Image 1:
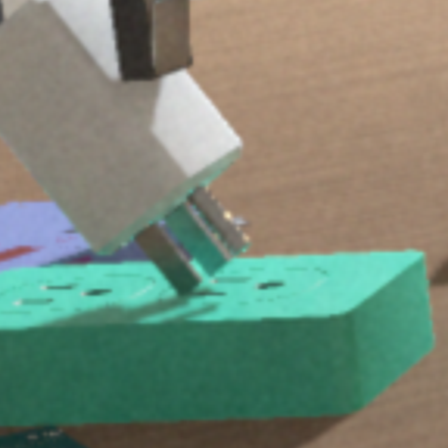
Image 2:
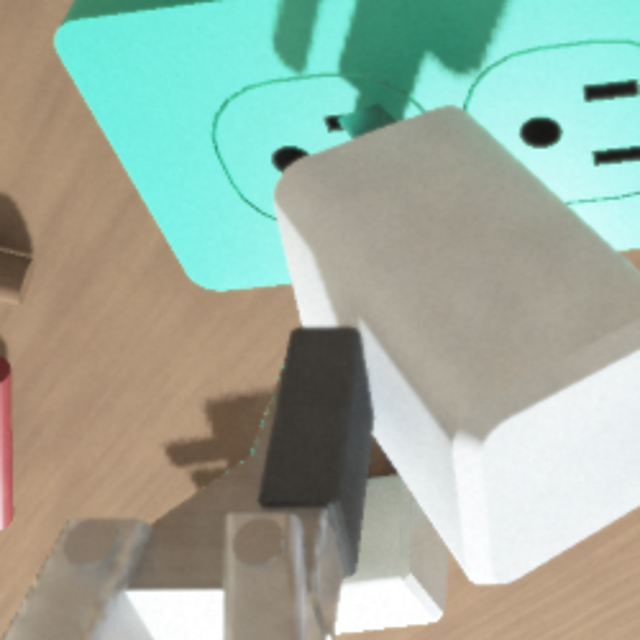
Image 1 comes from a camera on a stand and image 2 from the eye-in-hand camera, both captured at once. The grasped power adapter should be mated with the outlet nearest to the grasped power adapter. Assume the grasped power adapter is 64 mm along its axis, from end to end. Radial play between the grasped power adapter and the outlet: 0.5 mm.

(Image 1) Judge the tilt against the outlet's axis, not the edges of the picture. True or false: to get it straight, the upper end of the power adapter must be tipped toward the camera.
True

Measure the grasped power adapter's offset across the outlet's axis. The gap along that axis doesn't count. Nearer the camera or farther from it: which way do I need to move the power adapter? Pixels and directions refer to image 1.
Farther from it.

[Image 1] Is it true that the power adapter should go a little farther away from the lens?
Yes

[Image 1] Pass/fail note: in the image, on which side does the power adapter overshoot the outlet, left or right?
Left

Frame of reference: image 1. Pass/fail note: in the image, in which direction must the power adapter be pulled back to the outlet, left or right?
Right

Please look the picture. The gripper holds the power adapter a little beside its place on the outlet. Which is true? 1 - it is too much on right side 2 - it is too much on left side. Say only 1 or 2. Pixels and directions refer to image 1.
2

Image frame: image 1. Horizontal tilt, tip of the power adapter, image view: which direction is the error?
Right

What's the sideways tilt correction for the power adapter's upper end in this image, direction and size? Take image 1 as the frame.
Right, 31°
